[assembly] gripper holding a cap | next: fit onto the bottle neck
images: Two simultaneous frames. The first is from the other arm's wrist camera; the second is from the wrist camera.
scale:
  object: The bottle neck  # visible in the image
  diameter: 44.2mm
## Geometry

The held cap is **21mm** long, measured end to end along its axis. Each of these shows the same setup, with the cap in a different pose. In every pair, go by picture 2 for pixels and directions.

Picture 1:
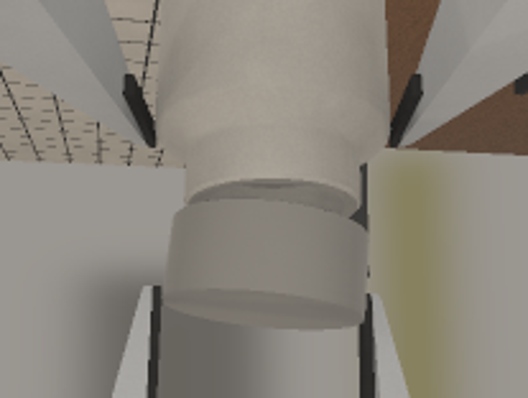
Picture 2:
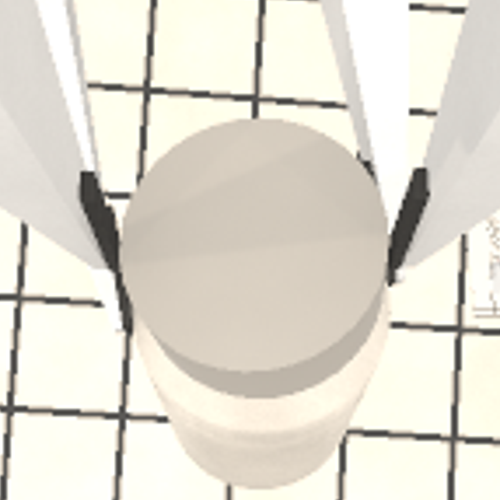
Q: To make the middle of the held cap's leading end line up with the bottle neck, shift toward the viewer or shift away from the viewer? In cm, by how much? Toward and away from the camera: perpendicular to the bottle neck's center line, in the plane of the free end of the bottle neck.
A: Away, 0.3 cm

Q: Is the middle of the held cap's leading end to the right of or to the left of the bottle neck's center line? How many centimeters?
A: 0.0 cm

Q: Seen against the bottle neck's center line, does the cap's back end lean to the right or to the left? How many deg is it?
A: Left, 5°
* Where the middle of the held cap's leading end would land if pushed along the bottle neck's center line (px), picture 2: (262, 290)

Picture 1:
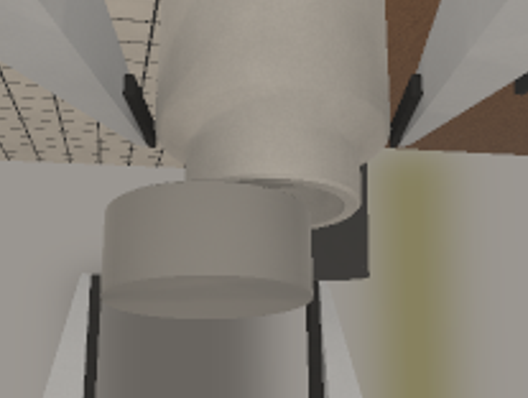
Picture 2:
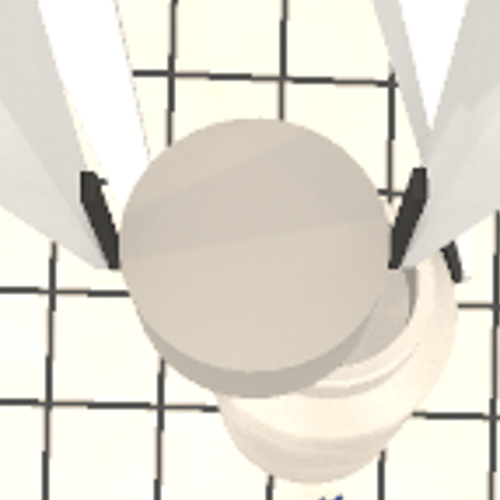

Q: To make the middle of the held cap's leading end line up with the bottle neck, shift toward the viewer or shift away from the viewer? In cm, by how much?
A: Away, 0.2 cm

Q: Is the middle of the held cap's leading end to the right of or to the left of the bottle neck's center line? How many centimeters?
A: Left, 1.6 cm

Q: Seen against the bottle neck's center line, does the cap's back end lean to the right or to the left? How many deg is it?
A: Right, 1°
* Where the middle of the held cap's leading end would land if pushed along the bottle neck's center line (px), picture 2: (255, 286)

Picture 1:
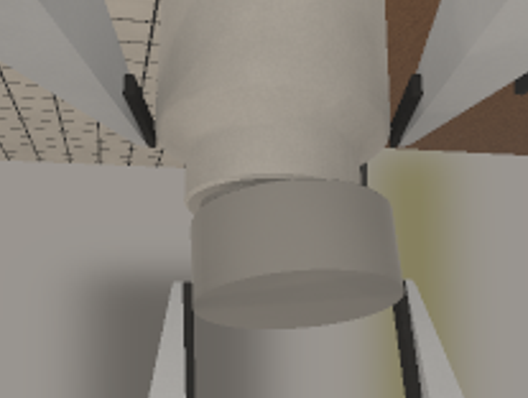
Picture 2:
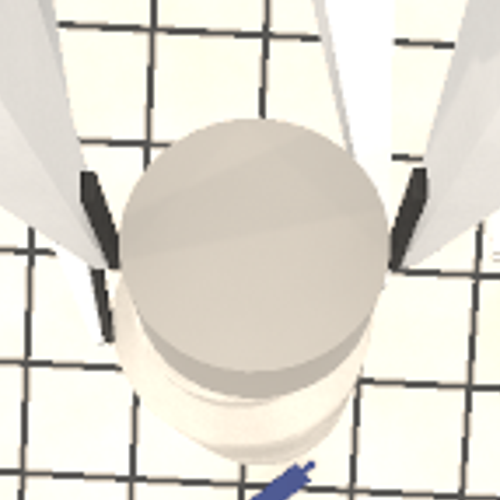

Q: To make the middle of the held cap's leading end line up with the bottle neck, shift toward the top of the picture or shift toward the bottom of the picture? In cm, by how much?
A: Down, 0.2 cm

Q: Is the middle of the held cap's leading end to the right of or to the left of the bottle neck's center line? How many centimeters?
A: Right, 0.4 cm

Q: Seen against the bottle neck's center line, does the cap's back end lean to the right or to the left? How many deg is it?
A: Right, 3°
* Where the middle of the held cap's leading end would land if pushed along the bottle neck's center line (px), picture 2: (255, 286)

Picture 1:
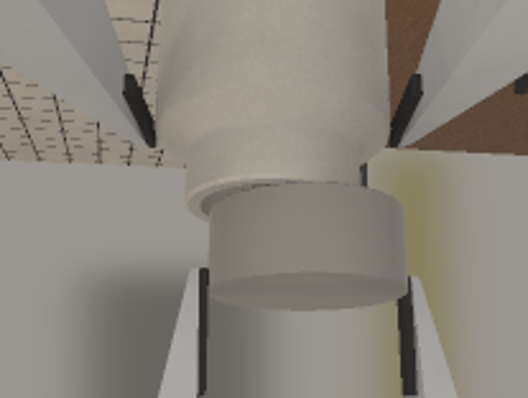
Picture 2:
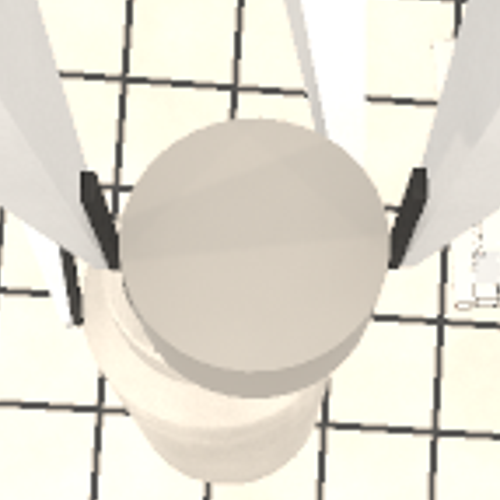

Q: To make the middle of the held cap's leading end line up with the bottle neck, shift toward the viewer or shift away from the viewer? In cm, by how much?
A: Away, 0.4 cm

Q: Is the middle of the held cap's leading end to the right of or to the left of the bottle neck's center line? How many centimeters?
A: Right, 0.9 cm

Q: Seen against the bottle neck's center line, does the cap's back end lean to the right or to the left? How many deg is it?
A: 0°
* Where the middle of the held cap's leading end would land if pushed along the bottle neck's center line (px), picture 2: (254, 282)

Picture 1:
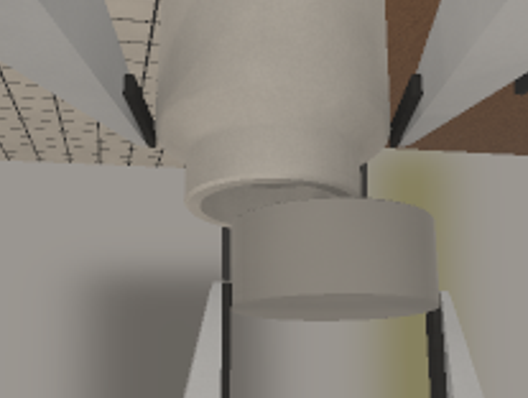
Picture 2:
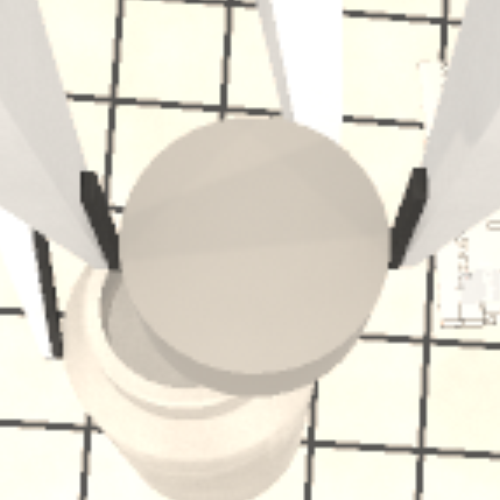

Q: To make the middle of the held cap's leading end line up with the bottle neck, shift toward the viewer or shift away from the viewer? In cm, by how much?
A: Toward, 0.2 cm

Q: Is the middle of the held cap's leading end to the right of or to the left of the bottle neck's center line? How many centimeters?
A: Right, 1.5 cm

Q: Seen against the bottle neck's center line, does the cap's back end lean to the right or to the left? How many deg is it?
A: Right, 1°
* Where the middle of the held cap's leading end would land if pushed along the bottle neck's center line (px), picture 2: (253, 287)
